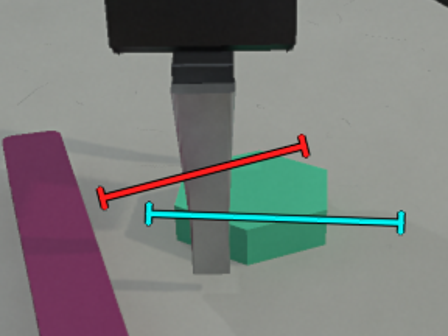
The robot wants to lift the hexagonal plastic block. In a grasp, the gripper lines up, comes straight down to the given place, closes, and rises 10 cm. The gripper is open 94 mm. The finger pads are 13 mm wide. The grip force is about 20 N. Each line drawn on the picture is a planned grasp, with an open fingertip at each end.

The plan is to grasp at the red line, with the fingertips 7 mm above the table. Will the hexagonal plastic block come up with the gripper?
No.
